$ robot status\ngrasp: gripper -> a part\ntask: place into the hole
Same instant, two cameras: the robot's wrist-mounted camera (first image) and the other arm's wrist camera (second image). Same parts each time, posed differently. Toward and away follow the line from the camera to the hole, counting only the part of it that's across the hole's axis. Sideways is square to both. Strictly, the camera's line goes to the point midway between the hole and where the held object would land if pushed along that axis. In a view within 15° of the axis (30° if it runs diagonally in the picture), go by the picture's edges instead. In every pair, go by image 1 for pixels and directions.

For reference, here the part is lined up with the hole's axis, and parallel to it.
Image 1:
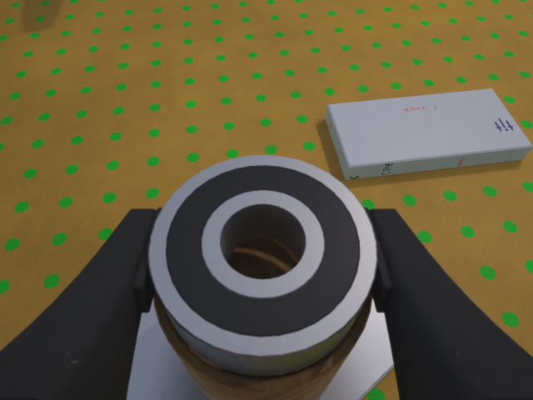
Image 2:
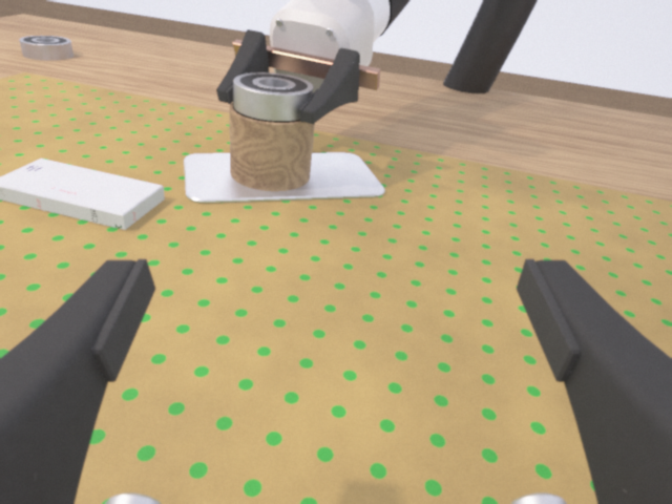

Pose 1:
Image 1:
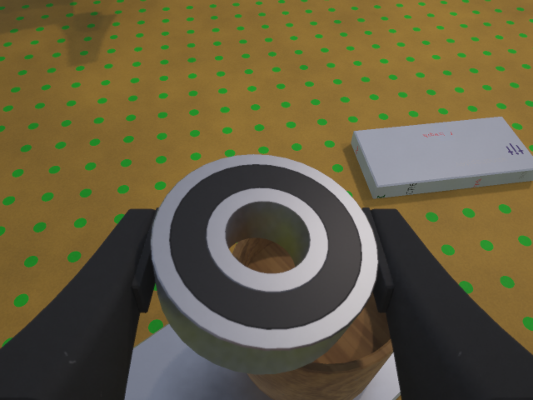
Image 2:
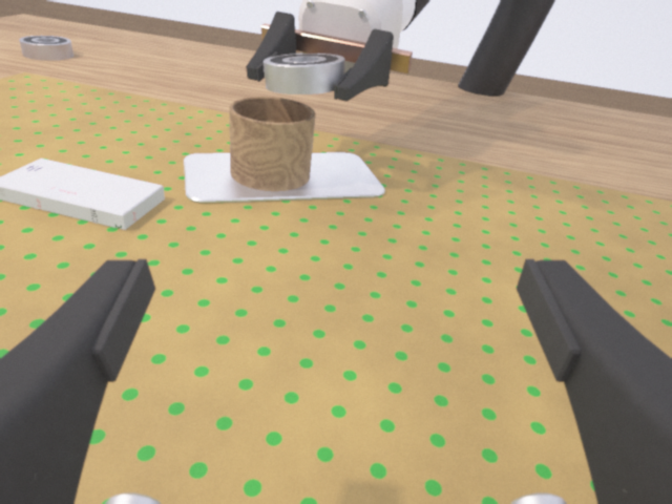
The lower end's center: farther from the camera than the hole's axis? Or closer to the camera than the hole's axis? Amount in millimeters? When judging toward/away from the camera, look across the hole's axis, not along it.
closer, 10 mm
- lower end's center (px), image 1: [258, 269]
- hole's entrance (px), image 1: [321, 274]
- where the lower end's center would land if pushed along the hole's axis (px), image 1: [259, 299]

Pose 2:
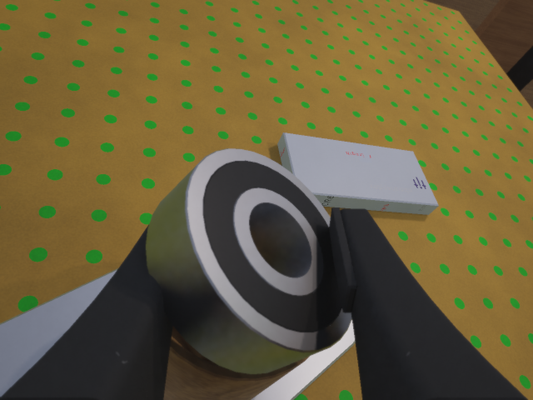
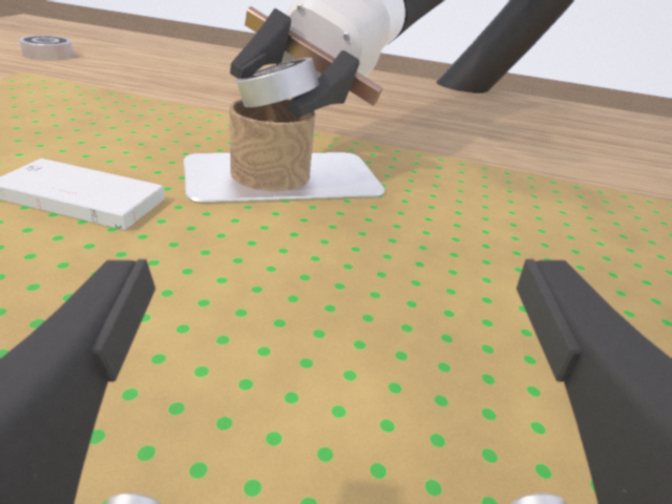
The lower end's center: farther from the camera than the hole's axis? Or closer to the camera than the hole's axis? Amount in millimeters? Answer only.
closer, 5 mm
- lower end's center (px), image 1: [239, 267]
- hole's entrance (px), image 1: [242, 272]
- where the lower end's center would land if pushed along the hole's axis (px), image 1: [229, 284]
